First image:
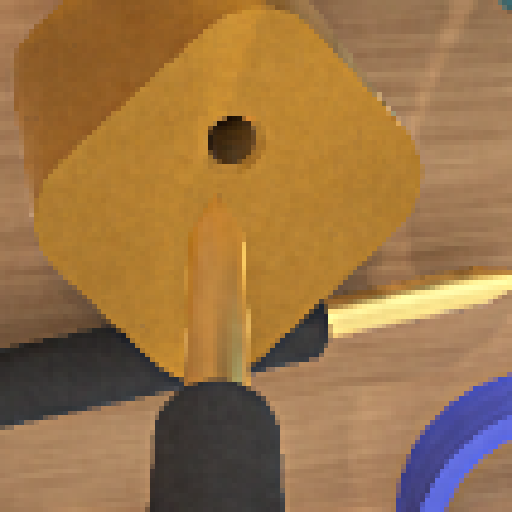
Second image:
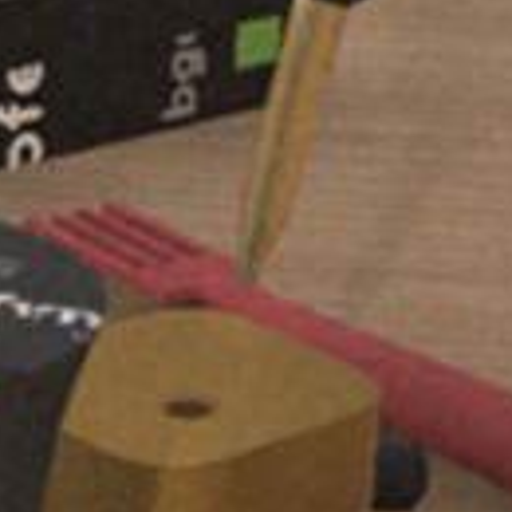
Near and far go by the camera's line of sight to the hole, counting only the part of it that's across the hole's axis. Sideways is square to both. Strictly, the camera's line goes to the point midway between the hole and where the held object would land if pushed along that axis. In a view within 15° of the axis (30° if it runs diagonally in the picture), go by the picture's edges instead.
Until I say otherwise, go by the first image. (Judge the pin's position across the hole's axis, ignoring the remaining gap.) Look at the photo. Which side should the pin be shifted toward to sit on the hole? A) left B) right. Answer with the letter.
B

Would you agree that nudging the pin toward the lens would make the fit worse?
Yes

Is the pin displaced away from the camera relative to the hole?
No

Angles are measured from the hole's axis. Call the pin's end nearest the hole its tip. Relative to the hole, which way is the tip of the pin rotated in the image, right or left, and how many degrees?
Right, 12 degrees

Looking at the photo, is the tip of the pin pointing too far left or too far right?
It's pointing too far right.
